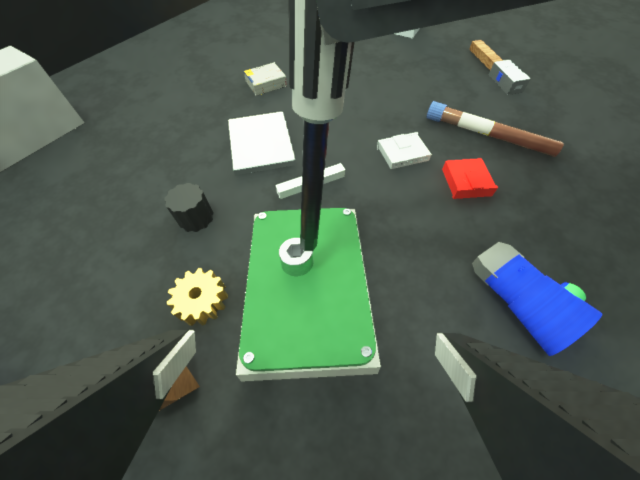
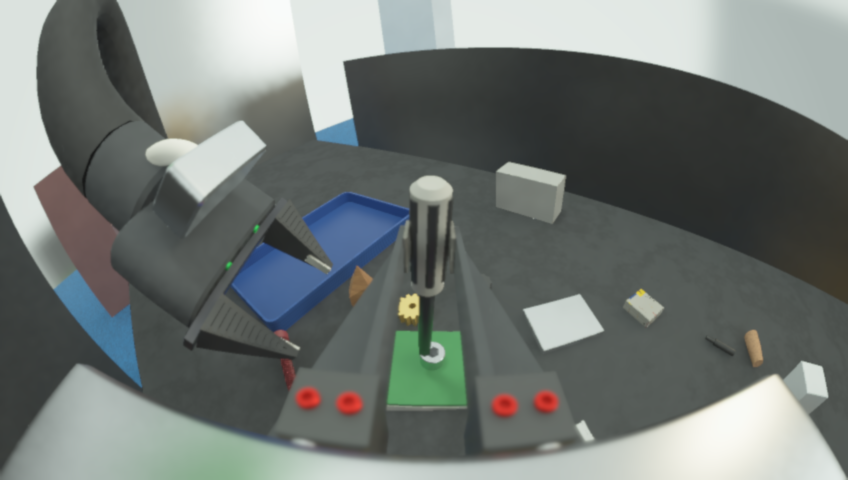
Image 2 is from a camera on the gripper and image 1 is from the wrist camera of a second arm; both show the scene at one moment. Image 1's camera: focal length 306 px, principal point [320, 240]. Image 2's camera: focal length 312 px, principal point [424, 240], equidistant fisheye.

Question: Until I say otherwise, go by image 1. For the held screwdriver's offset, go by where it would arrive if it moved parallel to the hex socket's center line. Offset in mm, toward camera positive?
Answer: 6.4 mm
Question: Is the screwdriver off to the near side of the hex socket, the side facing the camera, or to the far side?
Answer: near
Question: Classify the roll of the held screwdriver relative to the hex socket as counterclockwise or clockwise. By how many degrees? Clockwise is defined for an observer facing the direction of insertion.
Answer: 0°
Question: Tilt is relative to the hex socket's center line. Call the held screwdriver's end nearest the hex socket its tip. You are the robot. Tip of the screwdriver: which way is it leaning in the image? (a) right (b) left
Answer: b
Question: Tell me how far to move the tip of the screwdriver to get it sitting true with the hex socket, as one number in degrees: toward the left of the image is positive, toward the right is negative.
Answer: -5°
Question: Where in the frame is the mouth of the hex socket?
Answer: [295, 250]
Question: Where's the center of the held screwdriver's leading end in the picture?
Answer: [308, 246]
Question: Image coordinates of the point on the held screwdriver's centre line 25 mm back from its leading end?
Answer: [310, 212]
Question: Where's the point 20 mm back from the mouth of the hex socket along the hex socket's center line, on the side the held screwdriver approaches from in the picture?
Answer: [292, 227]
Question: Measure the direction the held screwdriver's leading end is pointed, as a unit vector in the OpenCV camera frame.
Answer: [-0.07, 0.64, 0.76]
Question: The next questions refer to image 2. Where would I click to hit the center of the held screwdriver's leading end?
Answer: [424, 351]
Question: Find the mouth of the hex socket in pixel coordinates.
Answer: [432, 351]
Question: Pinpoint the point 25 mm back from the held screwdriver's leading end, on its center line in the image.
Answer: [425, 333]
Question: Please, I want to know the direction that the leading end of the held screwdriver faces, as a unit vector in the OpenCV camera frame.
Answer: [-0.02, 0.75, 0.66]
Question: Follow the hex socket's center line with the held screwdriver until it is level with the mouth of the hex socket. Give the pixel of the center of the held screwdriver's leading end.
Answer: [424, 360]
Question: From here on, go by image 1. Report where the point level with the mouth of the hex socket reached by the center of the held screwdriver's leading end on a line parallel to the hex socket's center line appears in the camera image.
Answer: [309, 258]
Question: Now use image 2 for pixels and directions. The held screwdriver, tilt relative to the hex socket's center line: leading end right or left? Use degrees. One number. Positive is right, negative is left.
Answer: -1
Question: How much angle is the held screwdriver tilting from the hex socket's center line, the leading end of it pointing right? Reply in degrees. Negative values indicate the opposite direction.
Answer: -1
